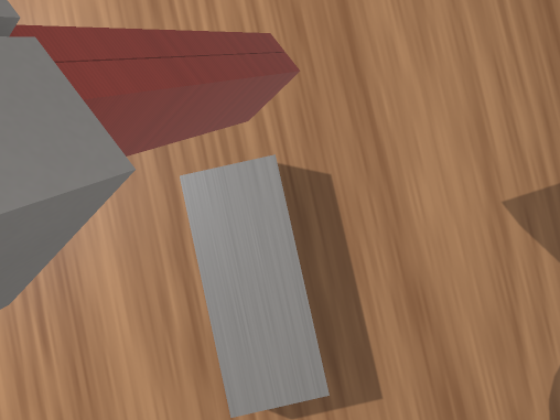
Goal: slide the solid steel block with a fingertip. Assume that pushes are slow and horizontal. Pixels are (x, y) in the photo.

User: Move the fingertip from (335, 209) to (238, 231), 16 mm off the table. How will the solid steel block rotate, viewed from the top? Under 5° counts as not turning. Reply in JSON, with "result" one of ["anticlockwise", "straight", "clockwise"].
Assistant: {"result": "anticlockwise"}
